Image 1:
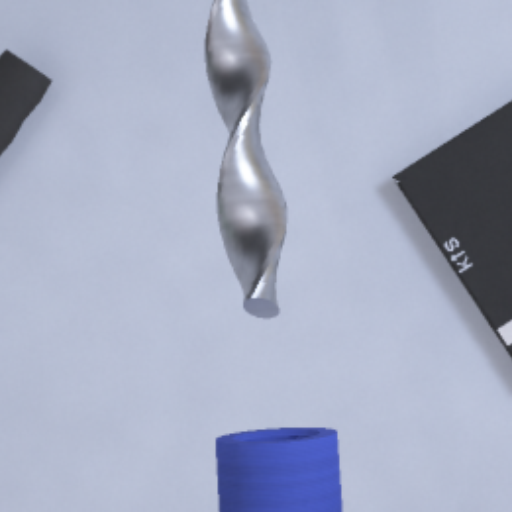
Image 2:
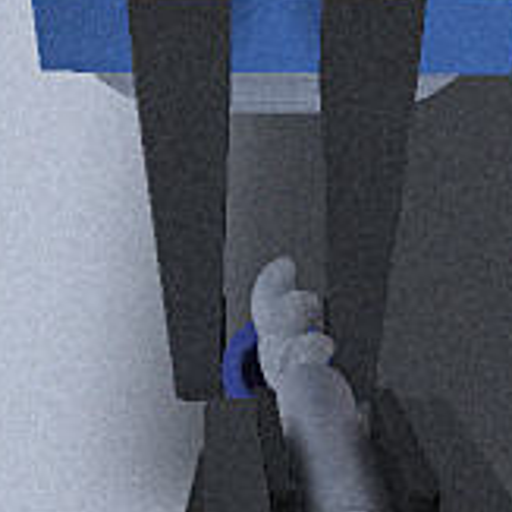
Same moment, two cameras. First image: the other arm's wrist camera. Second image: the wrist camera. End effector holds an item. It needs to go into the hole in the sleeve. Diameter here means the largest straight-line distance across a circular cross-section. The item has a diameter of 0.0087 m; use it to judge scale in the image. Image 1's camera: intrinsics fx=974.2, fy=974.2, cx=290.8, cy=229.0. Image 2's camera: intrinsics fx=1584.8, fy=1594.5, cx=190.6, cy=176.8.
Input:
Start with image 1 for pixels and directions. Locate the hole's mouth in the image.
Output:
[276, 435]
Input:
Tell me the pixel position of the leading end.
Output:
[261, 308]
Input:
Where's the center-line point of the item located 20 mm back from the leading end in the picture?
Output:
[247, 158]
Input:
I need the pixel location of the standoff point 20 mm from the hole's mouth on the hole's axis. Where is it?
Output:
[267, 278]
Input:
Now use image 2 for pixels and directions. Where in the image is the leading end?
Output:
[279, 287]
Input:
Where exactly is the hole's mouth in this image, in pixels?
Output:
[275, 369]
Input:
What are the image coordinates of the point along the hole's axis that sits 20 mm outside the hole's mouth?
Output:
[276, 364]
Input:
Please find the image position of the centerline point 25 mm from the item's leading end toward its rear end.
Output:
[291, 331]
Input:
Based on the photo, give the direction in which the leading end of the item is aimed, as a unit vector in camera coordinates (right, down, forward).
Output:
[0.00, -0.14, 0.99]
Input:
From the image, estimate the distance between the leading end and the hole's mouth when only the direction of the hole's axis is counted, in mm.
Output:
16.1
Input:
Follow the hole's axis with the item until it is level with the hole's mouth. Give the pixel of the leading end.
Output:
[278, 297]
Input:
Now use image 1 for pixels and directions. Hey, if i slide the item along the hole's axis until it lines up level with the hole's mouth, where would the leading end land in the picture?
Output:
[269, 446]
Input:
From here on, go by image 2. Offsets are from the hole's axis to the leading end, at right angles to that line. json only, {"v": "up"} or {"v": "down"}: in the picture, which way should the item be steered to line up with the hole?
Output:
{"v": "down"}
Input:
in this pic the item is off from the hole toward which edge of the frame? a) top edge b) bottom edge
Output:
a
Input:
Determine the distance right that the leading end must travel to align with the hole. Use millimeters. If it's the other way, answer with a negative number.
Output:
-0.6
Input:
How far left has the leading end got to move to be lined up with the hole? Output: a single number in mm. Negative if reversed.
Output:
0.6
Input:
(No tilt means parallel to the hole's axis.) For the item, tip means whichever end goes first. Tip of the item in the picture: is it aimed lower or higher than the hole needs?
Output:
higher
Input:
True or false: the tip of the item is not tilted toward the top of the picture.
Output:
False
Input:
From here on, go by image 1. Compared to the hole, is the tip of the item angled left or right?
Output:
Right.
